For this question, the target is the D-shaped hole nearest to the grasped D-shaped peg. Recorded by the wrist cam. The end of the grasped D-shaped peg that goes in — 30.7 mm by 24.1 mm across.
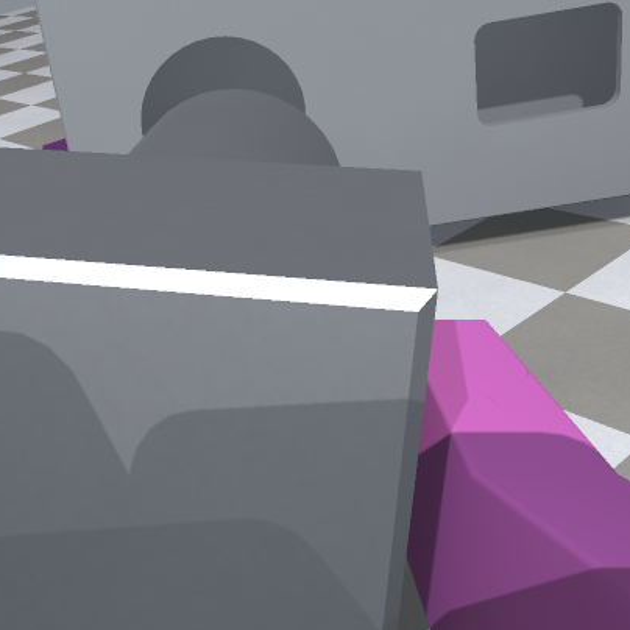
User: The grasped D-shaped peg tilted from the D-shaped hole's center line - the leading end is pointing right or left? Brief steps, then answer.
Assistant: Leading end at (235, 195)
50 mm back along its center line: (163, 357)
If it were straight, that would be at (265, 373)
The difference has a component of 97.9 px left
At about 10.55 px/mm, that's 97.9 / 10.55 = 9.3 mm
Its rear end leans asin(9.3 / 50) = 11° that way, so its leading end points right
Final answer: right
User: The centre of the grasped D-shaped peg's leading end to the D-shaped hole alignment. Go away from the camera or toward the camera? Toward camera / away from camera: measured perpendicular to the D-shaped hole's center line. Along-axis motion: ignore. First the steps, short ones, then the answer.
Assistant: Leading end at (235, 195), D-shaped hole at (223, 120)
Gap along the axis ≈ 46.3 mm
Pushed straight in, it lands at (222, 113)
Its miss has a component of 7.1 px toward the camera
Scale that way ≈ 5.19 px/mm
Offset = 7.1 / 5.19 = 1.4 mm
Final answer: away
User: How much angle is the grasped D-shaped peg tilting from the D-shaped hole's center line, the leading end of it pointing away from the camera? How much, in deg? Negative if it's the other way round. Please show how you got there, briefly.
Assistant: Leading end at (235, 195)
50 mm back along its center line: (163, 357)
If it were straight, that would be at (265, 373)
The difference has a component of 26.5 px toward the camera
At about 9.21 px/mm, that's 26.5 / 9.21 = 2.9 mm
Its rear end leans asin(2.9 / 50) = 3° that way, so its leading end points away from the camera
Final answer: 3
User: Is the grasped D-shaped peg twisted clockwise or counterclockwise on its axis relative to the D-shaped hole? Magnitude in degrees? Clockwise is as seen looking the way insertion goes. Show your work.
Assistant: Across its leading end, its midline runs from (132, 189) to (343, 202)
Matched to the D-shaped hole, that would run from (133, 206) to (343, 185)
So it's rolled about 10° clockwise
Final answer: clockwise, 10 degrees
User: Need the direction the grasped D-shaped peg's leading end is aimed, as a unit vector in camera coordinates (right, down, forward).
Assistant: [0.19, -0.38, 0.90]
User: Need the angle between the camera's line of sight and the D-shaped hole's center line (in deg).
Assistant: 15 degrees
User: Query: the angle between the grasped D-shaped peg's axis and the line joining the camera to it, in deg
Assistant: 20 degrees
